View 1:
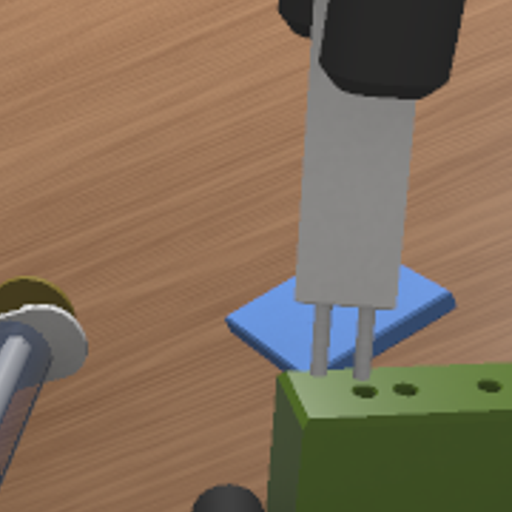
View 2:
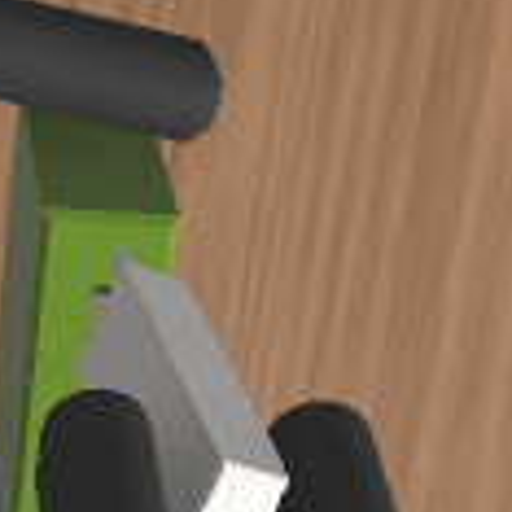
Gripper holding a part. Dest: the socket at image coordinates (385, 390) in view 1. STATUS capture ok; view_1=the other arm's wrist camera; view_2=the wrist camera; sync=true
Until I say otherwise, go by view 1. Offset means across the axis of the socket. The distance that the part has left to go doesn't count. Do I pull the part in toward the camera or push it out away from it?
Push it out away from the camera, 1.2 mm.

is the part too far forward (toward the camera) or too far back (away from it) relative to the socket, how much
too far forward, 1.2 mm

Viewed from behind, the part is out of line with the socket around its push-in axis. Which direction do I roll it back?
Counterclockwise

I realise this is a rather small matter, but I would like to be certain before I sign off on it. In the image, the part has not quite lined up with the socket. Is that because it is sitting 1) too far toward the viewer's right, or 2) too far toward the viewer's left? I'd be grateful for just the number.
2

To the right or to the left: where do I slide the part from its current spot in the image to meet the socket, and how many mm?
To the right, 3.8 mm

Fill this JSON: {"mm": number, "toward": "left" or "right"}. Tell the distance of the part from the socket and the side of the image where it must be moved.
{"mm": 3.8, "toward": "right"}

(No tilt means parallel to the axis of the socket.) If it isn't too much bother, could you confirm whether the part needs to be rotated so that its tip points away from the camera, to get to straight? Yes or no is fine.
Yes

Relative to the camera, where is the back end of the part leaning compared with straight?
Away from the camera

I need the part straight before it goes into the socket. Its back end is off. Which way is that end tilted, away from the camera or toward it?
Away from the camera.
